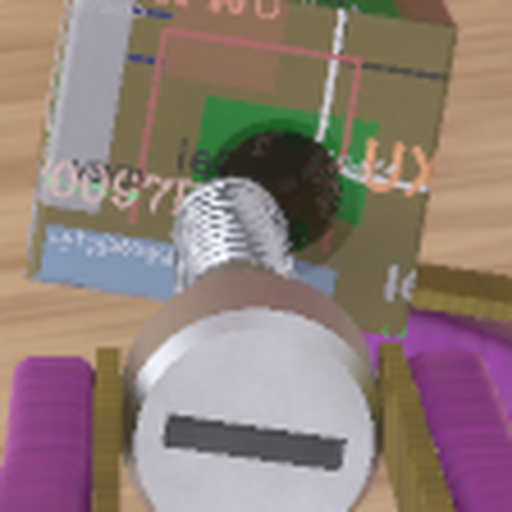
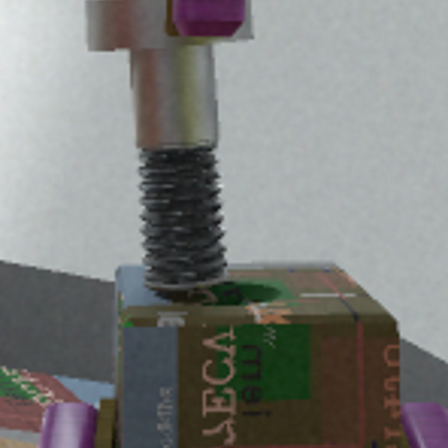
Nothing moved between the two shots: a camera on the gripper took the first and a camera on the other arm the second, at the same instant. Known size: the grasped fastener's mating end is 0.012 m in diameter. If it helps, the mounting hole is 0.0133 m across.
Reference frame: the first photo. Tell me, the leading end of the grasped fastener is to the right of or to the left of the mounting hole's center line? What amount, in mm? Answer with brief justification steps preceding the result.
Tip at [228, 229], mounting hole at [280, 198]
Gap along the axis ≈ 0.5 mm
Pushed straight in, it lands at [228, 227]
Its miss has a component of 56.1 px to the left
Scale that way ≈ 9.6 px/mm
Offset = 56.1 / 9.6 = 5.8 mm
Answer: left, 5.8 mm

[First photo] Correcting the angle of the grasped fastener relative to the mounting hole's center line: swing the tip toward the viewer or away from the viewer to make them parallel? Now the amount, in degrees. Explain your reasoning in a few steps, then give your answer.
If it were straight, the grasped fastener would be seen about 22° from end-on
It's seen about 26° from end-on
Its tail end leans 26 - 22 = 4° away from the viewer, so its tip points toward the viewer
Answer: away, 4°

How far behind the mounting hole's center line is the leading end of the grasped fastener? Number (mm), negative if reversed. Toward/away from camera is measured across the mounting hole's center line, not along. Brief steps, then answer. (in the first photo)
The first photo: tip at [228, 229], mounting hole at [280, 198]
The second photo: tip at [186, 282], mounting hole at [218, 293]
Let g be the gap along the axis, d the offset away from the first photo's camera, and s the offset to the right in the first photo
s ≈ -5.8 mm
In the first photo it looks 1.9 mm out along the axis: 0.36 g + 0.93 d + 0.03 s = 1.9
In the second photo it looks 1.3 mm out along the axis: 0.98 g - 0.07 d - 0.16 s = 1.3
Solving: g = 0.5 mm, d = 2.0 mm
Answer: 2.0
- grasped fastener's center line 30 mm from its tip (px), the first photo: [247, 384]
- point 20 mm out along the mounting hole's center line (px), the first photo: [296, 277]
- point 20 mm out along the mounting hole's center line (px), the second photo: [218, 135]
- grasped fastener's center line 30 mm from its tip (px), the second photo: [171, 55]
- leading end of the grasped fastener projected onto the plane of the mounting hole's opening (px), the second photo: [186, 287]
